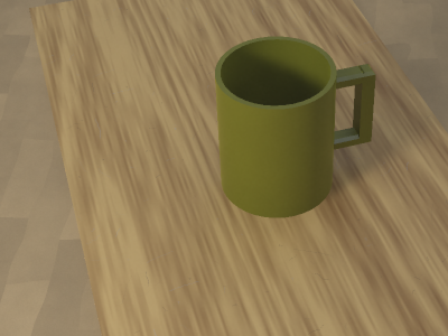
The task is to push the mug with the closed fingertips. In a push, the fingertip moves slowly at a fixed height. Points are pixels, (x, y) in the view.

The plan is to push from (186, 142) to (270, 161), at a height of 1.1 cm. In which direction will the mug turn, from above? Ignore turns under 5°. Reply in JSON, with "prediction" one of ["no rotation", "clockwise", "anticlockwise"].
{"prediction": "no rotation"}

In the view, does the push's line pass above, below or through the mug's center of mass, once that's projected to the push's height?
Through it

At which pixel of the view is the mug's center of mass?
(285, 132)

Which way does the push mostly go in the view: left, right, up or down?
right
